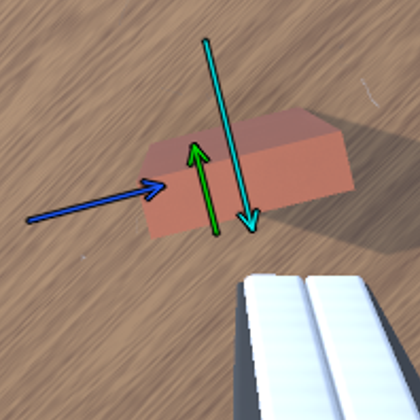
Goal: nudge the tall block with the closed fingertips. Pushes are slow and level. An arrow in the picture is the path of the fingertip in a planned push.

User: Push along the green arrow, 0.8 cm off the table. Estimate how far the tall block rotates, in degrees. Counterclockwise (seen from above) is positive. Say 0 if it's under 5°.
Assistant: -38
